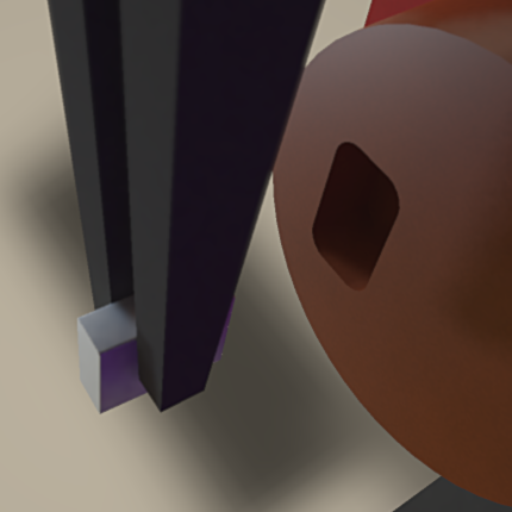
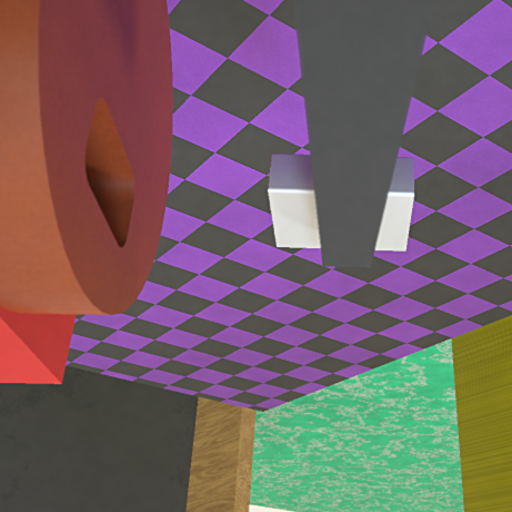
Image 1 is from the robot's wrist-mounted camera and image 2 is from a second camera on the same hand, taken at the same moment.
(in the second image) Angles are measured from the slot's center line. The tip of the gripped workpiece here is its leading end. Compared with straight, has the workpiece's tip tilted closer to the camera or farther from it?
Farther from the camera.
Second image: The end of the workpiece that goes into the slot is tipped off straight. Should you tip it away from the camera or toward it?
toward
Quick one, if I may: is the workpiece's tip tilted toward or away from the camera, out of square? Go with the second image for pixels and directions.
Away
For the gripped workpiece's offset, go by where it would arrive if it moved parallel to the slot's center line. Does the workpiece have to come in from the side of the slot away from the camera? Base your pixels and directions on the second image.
Yes
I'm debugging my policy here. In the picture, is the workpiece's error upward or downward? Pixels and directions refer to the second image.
Downward
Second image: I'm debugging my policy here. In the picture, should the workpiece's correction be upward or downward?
Upward
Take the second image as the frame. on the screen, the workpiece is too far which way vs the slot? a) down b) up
a
